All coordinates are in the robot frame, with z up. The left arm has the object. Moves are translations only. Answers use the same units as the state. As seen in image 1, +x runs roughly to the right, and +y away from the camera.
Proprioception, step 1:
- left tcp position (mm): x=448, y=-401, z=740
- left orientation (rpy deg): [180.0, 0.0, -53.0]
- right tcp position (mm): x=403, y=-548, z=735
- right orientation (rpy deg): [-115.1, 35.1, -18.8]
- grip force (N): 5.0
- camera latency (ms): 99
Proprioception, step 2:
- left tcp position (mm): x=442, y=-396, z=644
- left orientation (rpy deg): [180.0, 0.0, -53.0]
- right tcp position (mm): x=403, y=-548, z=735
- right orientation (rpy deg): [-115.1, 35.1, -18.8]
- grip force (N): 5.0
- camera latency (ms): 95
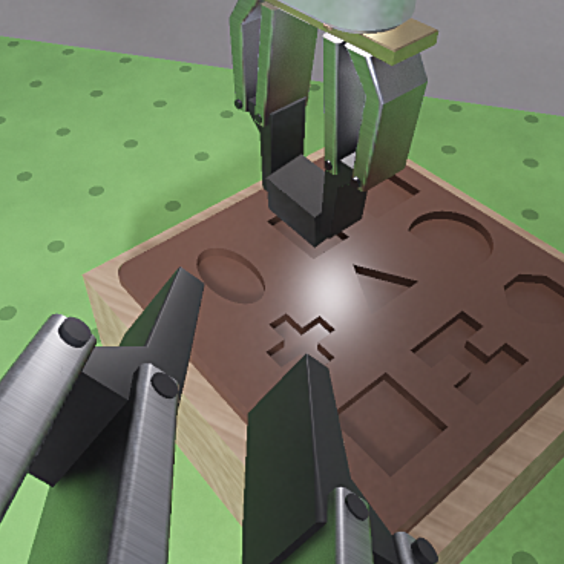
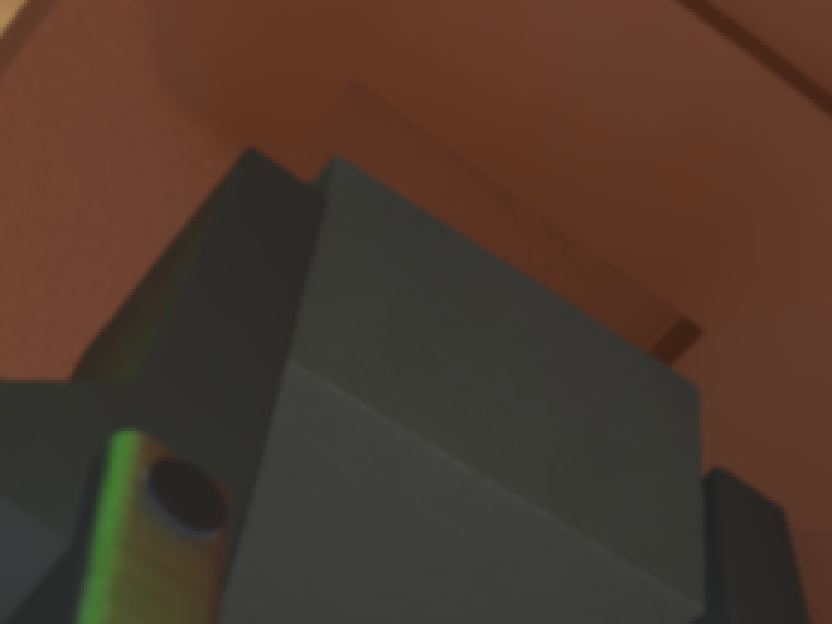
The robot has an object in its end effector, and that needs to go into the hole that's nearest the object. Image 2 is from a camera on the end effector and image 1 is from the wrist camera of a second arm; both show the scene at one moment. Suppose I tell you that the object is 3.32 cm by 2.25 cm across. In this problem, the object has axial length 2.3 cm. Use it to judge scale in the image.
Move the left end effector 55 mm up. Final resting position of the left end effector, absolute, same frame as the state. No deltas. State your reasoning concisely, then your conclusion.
Now at x=442, y=-396, z=644
Move by x=0, y=0, z=55
x: 442 + 0 = 442
y: -396 + 0 = -396
z: 644 + 55 = 699
Answer: x=442, y=-396, z=699
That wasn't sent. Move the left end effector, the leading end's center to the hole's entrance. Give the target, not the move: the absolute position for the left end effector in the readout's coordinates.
x=442, y=-397, z=636
